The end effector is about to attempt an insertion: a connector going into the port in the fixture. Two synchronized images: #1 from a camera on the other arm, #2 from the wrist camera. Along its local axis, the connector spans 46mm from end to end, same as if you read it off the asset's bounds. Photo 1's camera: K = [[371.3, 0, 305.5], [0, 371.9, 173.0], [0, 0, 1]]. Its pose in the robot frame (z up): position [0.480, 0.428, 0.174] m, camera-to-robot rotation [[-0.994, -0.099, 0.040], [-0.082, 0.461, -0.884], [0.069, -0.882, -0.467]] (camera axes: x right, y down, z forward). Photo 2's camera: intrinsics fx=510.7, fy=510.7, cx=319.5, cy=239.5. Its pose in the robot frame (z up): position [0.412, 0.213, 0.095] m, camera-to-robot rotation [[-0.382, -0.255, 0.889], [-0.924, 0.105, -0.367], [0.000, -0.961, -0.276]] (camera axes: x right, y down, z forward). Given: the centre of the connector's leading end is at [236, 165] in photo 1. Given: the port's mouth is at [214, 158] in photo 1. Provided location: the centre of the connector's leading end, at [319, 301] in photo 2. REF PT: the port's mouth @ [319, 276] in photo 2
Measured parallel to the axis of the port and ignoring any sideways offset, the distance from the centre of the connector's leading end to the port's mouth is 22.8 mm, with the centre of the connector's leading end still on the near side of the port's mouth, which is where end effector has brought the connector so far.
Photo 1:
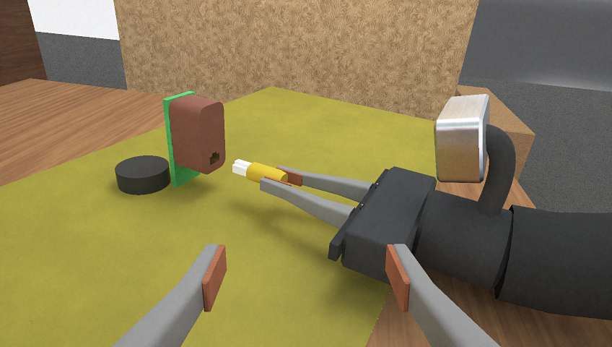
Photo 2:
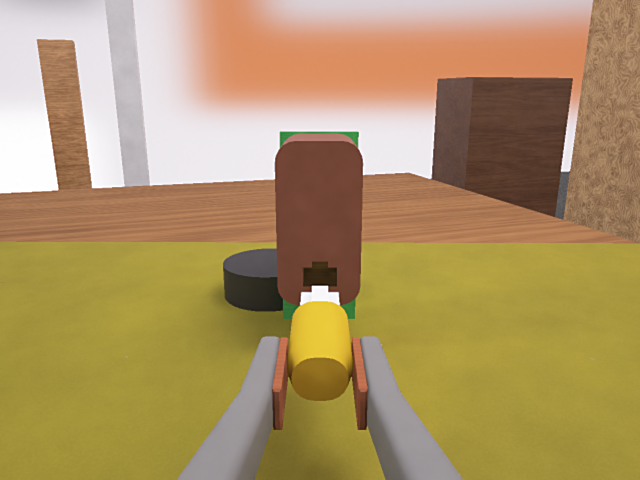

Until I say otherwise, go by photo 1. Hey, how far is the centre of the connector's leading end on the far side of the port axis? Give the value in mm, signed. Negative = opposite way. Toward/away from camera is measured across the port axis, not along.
0.0

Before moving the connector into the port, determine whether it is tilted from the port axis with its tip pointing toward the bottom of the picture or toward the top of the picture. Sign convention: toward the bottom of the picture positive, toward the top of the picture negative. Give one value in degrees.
0

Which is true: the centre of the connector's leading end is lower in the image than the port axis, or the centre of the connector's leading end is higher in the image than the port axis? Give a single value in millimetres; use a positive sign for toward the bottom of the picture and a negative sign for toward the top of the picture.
0.1

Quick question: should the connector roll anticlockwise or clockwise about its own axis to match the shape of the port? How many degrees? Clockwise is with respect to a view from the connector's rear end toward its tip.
0°

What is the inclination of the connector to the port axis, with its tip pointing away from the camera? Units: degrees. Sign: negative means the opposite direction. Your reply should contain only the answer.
0
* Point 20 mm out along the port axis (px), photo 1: [233, 164]
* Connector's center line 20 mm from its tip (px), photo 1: [256, 172]
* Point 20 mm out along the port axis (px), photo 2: [319, 298]
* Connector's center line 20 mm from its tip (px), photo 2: [319, 329]
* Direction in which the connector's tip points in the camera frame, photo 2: [0.00, -0.28, 0.96]
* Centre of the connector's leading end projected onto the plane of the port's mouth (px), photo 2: [319, 277]
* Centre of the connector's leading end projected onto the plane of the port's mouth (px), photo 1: [214, 158]
